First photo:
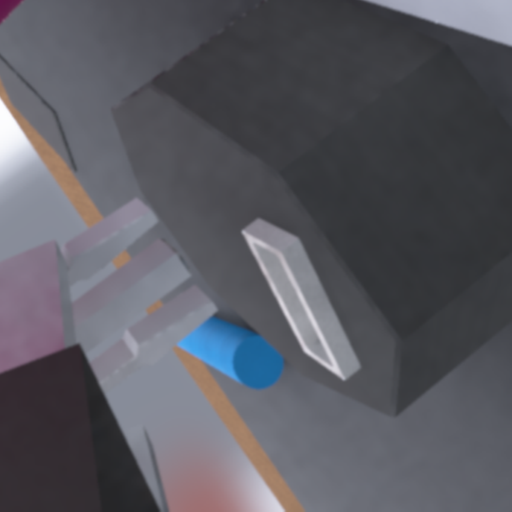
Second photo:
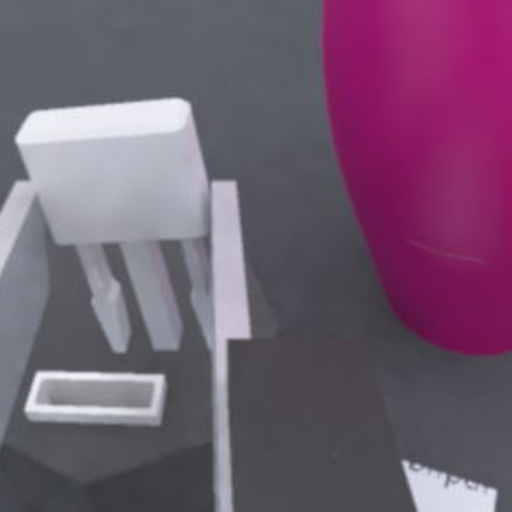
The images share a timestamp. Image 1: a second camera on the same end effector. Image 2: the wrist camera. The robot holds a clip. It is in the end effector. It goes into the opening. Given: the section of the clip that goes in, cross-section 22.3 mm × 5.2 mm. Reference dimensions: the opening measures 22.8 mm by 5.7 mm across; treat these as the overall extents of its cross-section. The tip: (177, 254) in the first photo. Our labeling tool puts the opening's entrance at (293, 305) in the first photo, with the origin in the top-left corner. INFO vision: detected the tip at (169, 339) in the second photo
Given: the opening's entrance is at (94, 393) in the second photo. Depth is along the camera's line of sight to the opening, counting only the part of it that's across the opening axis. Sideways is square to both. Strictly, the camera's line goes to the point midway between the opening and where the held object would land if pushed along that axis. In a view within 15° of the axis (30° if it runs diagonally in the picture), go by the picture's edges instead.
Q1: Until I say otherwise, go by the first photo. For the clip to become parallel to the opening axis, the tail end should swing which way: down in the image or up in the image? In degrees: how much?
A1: Down, 1°

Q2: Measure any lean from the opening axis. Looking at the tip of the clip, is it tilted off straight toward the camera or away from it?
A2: Toward

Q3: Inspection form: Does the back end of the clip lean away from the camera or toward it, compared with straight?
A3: The back end leans 6° away from the camera.

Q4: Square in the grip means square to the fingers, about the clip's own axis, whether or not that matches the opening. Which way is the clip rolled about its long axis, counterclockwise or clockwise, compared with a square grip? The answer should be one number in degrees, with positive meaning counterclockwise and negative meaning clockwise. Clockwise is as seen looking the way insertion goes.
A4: -8
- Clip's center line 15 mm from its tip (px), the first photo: (92, 317)
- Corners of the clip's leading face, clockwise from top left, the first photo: (135, 196), (151, 210), (218, 311), (201, 293)
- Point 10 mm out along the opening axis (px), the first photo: (240, 348)
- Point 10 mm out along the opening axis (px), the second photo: (82, 362)
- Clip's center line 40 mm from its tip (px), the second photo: (115, 164)
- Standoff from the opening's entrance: 0.96 cm
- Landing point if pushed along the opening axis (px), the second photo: (177, 370)
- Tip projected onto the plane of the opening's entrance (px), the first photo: (230, 215)

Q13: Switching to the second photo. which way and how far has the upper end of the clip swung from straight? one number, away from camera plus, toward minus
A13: +6°

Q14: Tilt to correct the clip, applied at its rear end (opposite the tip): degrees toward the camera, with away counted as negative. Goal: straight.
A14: 6°

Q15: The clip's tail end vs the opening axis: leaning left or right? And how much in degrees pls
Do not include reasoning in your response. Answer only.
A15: 0°
